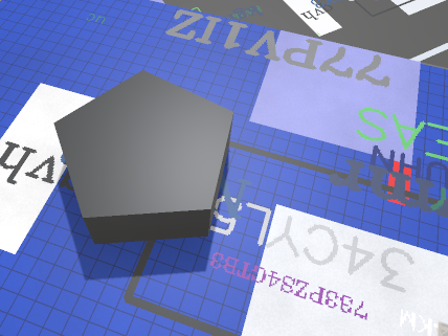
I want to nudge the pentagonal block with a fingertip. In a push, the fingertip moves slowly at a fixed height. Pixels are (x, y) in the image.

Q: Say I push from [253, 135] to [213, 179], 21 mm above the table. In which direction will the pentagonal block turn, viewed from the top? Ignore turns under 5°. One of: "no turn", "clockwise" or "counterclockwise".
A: clockwise
